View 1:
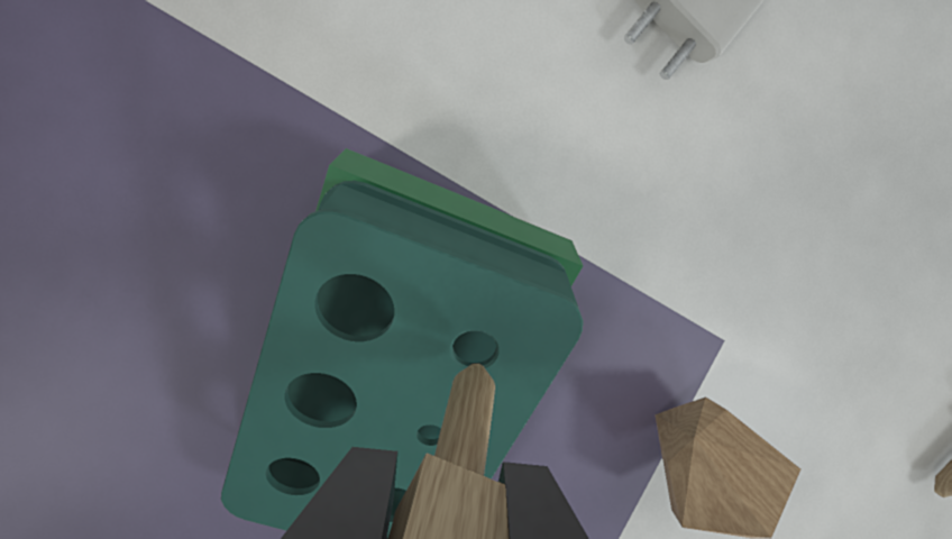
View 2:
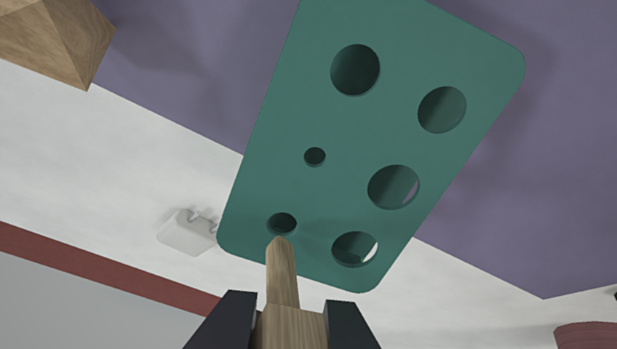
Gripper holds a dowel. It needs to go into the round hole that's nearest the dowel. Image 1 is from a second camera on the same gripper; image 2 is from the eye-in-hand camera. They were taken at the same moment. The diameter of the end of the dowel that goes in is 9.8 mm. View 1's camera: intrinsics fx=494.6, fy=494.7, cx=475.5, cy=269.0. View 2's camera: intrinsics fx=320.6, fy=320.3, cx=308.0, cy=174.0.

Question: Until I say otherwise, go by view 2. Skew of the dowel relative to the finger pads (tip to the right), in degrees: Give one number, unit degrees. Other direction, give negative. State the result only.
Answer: -7
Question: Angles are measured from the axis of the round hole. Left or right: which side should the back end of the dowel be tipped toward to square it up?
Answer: Left
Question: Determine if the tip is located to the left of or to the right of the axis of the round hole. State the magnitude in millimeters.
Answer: 1 mm left
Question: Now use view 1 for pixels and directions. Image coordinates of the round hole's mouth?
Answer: (474, 350)
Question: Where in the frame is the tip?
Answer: (476, 370)
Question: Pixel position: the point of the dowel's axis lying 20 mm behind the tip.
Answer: (465, 430)
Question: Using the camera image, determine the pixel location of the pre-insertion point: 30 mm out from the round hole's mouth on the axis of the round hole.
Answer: (473, 439)
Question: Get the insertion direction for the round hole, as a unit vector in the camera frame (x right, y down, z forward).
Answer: [0.00, -0.45, 0.89]
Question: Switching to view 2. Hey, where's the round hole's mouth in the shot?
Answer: (282, 225)
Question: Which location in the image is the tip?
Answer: (279, 239)
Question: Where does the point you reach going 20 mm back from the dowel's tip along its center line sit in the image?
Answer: (281, 280)
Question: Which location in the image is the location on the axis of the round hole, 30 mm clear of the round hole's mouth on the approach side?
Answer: (275, 282)
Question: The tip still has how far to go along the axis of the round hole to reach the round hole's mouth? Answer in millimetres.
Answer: 9 mm
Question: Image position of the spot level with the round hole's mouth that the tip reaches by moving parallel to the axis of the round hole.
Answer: (281, 226)
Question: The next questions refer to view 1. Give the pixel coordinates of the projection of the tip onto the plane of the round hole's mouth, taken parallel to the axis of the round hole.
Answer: (476, 349)
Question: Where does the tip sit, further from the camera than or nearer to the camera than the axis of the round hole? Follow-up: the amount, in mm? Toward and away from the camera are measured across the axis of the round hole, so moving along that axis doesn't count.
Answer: 0 mm
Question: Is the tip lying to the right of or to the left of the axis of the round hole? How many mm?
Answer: 1 mm right
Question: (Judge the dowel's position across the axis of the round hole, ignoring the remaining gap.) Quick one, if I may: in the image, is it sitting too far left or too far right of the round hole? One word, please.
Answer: right
